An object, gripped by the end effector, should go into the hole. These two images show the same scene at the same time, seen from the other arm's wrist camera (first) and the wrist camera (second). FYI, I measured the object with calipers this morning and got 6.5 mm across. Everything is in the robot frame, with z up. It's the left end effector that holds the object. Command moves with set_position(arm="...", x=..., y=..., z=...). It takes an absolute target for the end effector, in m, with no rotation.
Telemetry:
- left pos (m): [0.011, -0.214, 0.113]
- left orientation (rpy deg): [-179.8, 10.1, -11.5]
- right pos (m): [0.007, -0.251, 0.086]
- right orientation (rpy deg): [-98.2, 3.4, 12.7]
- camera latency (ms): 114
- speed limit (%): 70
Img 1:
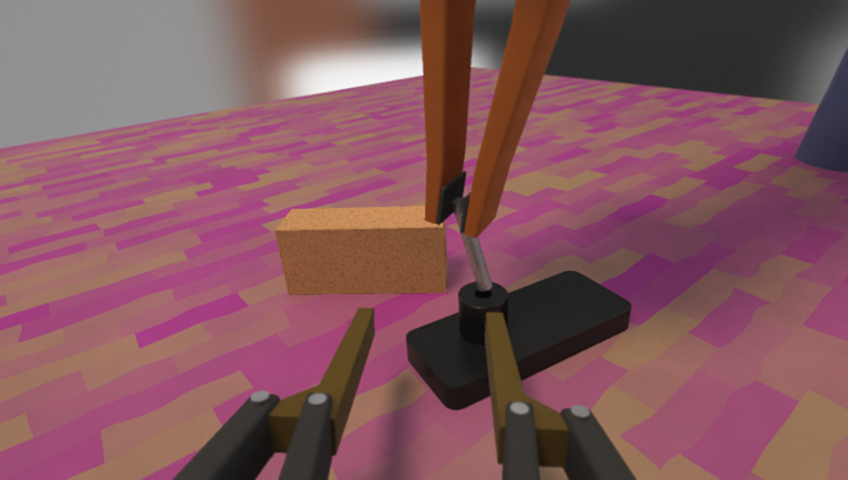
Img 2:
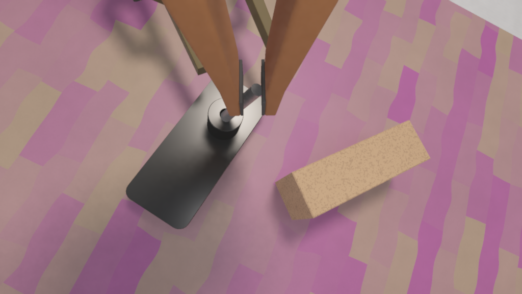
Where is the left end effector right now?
[0.011, -0.214, 0.113]
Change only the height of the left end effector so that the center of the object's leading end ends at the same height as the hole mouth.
set_position(arm="left", x=0.011, y=-0.214, z=0.111)
